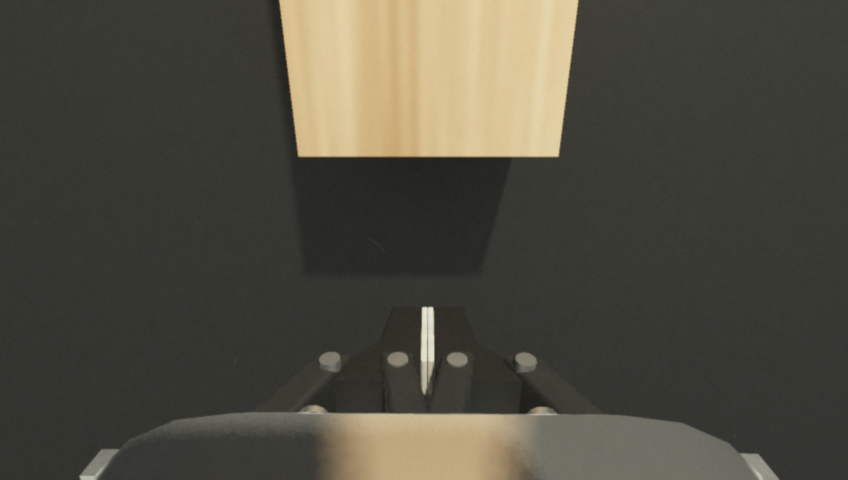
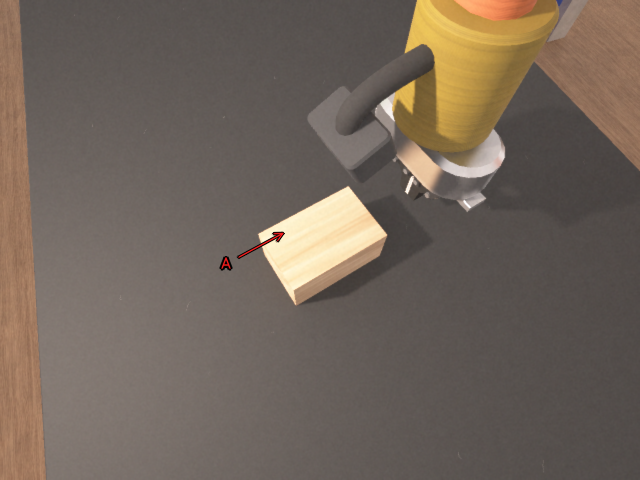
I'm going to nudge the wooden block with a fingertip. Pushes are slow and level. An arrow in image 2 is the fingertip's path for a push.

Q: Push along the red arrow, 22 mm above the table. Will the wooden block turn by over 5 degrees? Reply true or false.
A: true
